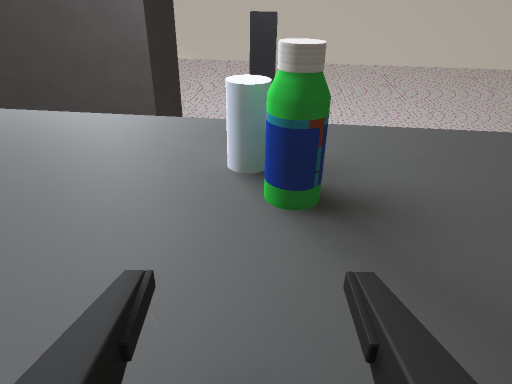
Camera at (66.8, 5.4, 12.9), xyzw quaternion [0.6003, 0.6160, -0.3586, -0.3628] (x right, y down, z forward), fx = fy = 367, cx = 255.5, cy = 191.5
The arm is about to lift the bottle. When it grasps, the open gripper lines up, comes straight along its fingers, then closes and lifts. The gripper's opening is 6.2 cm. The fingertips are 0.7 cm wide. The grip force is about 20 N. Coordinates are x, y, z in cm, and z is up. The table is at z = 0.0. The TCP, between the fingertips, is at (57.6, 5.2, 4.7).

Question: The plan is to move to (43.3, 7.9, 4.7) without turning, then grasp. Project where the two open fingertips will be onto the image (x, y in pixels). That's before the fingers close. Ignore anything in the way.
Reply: (250, 131) and (343, 132)

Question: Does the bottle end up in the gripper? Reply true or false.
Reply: true

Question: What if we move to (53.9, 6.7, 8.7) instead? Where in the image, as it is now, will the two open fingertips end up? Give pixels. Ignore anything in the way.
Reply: (209, 124) and (379, 126)

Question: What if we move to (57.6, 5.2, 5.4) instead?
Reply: (152, 258) and (347, 260)

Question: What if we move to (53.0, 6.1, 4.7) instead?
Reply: (202, 206) and (344, 208)
